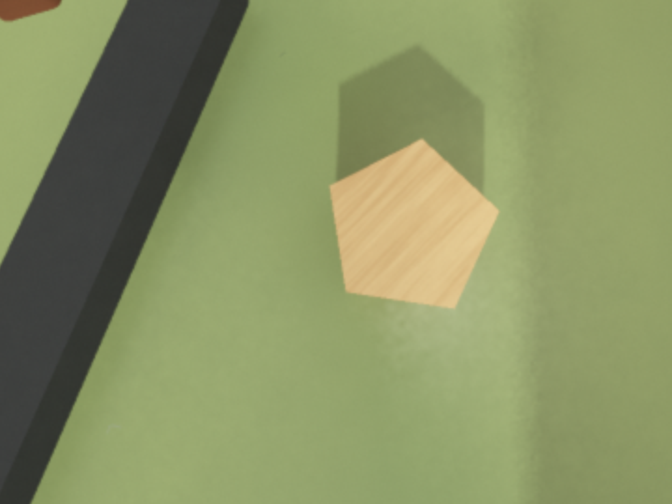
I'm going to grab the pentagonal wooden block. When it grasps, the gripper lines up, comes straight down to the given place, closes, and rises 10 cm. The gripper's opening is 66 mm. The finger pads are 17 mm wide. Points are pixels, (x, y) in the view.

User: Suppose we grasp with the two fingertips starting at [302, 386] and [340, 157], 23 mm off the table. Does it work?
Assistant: No.
